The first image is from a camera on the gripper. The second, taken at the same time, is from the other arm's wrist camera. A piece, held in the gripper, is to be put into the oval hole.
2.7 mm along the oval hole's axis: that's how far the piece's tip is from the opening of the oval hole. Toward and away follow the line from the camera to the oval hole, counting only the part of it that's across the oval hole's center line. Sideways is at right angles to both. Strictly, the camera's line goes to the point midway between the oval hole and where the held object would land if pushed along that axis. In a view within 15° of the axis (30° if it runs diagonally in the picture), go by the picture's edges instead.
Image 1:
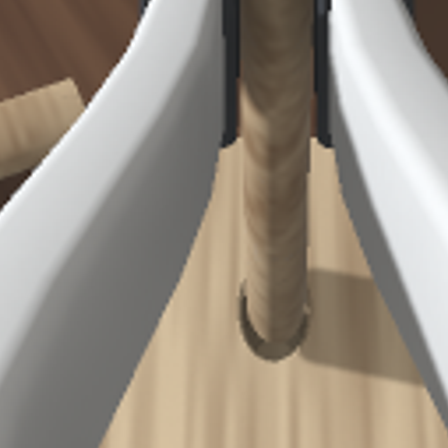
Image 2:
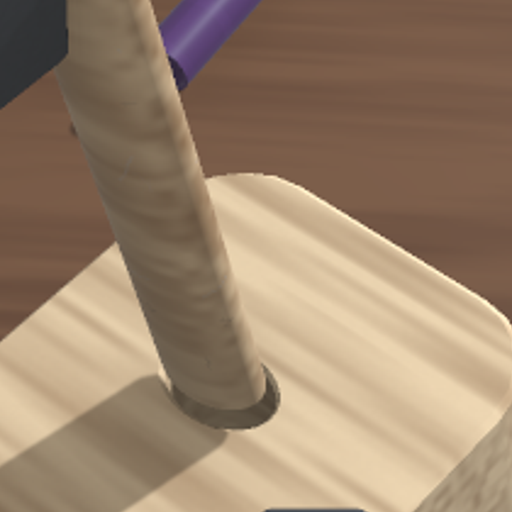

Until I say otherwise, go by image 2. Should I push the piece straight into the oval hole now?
Yes. It's lined up and straight, so guide it straight in.

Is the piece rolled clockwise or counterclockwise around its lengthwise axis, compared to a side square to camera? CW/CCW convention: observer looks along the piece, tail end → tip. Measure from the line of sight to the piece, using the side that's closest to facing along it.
counterclockwise
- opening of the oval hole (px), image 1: (274, 307)
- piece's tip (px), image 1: (276, 294)
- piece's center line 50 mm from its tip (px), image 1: (276, 37)
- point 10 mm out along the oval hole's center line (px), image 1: (275, 263)
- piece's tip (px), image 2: (213, 370)
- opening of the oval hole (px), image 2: (219, 384)
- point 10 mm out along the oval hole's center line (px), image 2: (199, 324)
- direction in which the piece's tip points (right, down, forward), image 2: [0.02, 0.63, 0.78]
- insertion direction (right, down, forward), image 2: [0.02, 0.62, 0.78]
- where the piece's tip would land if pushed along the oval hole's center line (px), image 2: (218, 386)
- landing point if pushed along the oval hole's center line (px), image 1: (276, 306)
